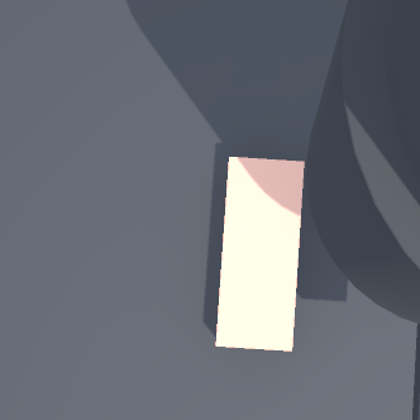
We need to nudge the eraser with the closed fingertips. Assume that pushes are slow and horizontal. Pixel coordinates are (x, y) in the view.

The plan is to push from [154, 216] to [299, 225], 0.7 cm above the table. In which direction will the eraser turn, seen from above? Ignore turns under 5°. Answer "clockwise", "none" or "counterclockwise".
clockwise

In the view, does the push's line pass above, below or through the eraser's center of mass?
Above it
